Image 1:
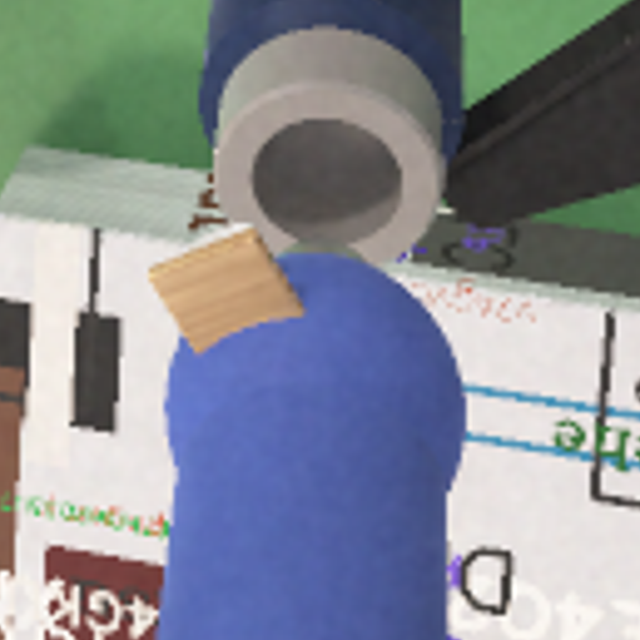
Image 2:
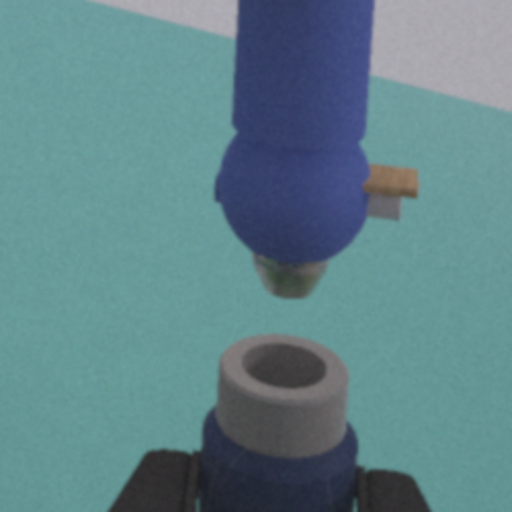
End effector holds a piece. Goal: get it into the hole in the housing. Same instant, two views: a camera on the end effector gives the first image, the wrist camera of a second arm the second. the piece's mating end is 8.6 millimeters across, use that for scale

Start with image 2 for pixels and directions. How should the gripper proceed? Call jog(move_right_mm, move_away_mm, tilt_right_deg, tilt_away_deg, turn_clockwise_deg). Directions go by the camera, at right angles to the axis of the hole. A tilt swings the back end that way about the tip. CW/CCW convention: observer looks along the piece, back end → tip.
jog(0.0, 0.0, 0, 0, 0)
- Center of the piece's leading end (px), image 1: (321, 274)
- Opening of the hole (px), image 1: (326, 182)
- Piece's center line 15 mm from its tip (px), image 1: (312, 444)
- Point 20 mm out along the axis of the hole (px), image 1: (315, 392)
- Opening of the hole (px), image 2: (283, 365)
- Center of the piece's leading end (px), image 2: (288, 287)
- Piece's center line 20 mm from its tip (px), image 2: (298, 116)
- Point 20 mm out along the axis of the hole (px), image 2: (293, 197)
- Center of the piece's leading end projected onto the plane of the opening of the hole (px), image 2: (283, 365)
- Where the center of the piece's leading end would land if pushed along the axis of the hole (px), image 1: (326, 182)
